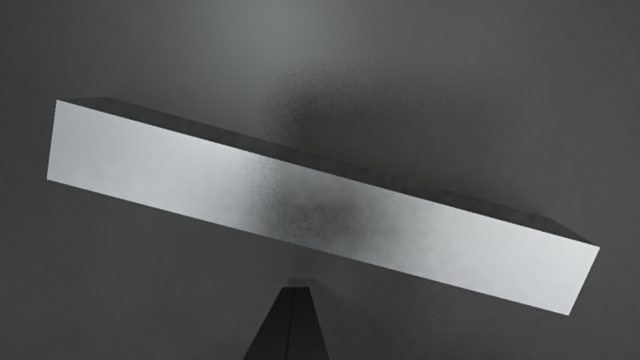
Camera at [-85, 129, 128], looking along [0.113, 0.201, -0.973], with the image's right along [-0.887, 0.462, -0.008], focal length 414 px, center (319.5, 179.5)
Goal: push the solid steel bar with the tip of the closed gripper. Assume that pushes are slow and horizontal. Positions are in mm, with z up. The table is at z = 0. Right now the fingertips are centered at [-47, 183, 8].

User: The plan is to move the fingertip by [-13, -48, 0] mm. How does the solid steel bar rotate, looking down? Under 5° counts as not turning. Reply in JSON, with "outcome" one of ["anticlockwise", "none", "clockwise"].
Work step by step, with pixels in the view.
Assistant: The push goes from [296, 294] to [256, 141].
In the view, it goes mostly up.
The center of mass is at [326, 201].
The push's line passes left of the center of mass.
Pushing up, left of the center of mass, turns it clockwise.
Answer: {"outcome": "clockwise"}

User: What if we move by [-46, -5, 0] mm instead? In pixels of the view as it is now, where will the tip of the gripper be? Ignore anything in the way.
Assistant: [423, 217]
